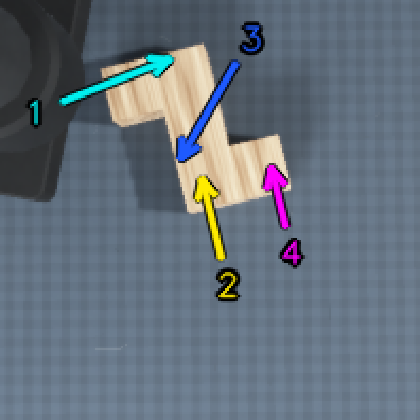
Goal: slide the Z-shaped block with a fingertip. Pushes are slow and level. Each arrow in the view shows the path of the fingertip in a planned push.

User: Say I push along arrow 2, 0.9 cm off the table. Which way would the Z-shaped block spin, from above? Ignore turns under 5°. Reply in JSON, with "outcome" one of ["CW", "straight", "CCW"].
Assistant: {"outcome": "straight"}
